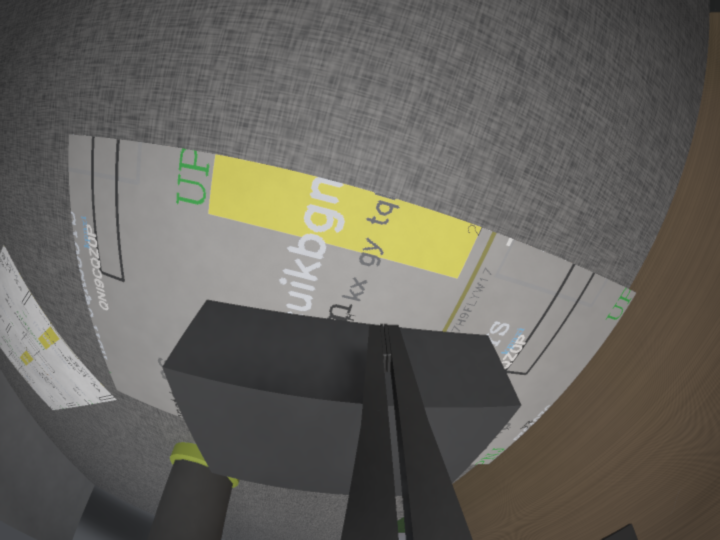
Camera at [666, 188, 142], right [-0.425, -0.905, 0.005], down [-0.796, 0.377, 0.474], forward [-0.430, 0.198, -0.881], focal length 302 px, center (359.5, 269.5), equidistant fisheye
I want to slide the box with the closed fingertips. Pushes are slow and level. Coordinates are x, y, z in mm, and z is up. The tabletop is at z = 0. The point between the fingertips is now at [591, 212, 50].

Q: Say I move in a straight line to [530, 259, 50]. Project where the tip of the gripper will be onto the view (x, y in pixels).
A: [347, 431]

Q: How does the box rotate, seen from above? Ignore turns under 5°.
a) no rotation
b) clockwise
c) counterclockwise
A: a
